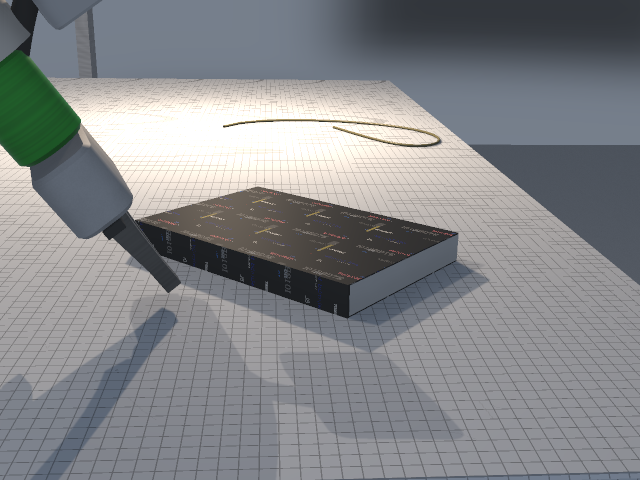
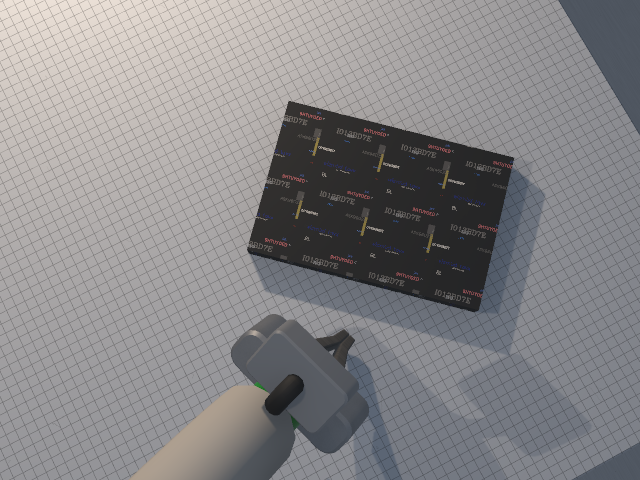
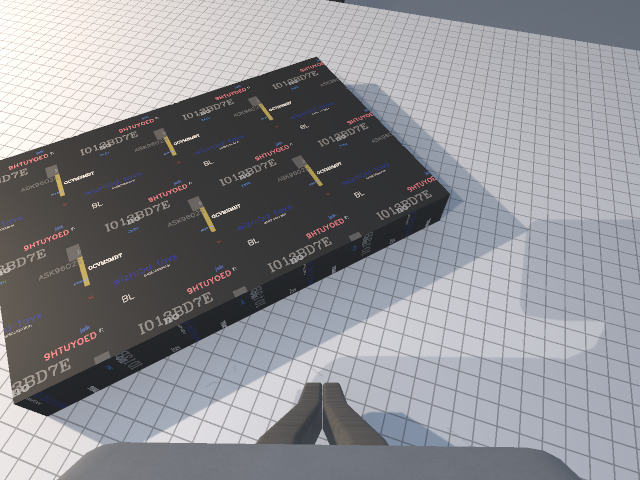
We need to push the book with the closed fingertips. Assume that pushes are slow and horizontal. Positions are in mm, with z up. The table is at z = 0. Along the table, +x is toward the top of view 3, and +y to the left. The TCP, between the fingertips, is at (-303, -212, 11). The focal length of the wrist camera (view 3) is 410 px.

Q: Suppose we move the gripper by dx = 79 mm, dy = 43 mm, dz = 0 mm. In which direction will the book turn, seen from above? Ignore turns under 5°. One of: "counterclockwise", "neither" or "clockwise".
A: neither
